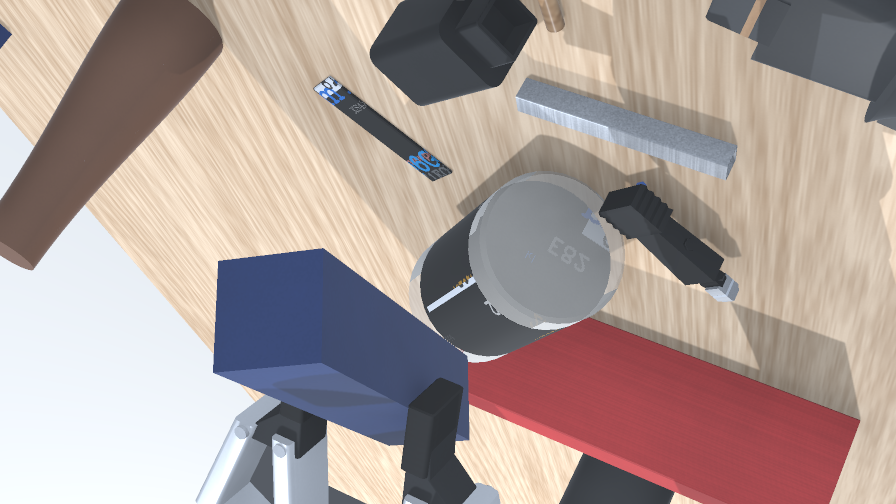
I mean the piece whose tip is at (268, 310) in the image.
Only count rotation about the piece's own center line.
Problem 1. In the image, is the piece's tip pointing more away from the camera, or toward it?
Toward

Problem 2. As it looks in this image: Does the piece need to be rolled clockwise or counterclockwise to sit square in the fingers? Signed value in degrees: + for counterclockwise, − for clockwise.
-26

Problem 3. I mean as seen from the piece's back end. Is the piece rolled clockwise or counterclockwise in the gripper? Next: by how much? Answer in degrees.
26 degrees clockwise
